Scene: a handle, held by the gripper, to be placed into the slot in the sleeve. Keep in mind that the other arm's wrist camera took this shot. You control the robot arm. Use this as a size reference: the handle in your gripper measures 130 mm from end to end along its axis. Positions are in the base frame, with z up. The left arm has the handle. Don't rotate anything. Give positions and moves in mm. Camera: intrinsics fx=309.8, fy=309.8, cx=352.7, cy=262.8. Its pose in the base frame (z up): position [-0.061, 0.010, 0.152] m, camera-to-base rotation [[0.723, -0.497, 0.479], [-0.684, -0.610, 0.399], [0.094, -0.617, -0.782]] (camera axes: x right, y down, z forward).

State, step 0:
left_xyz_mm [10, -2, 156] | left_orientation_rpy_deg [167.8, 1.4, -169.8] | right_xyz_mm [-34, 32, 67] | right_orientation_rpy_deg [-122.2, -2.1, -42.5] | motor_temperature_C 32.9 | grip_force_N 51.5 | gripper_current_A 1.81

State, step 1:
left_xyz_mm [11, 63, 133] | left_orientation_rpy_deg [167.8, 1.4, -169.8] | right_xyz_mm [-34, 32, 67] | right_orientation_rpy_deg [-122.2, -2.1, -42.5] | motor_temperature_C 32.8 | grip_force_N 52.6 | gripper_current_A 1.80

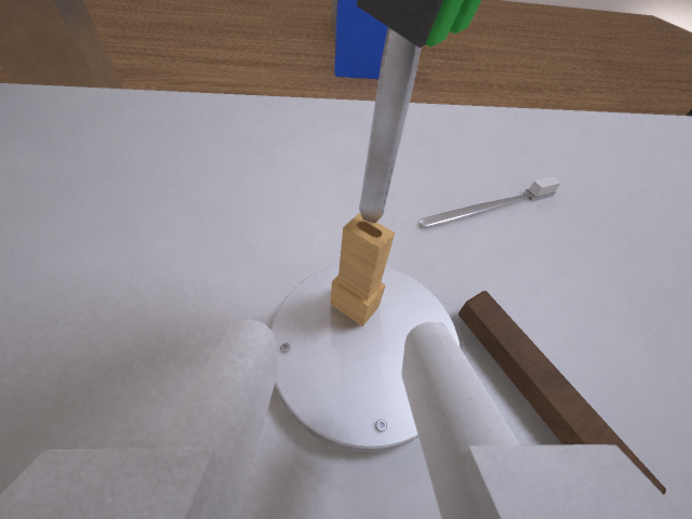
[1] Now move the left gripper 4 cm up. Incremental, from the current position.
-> [0, 0, 40]
